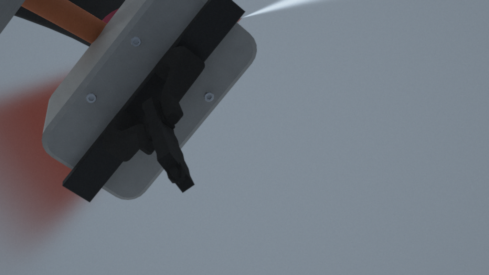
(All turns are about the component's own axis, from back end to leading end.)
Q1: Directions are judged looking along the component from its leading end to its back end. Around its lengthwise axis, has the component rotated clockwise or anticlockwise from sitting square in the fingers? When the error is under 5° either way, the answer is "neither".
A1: clockwise
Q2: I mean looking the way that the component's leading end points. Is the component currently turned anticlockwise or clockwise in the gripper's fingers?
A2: anticlockwise
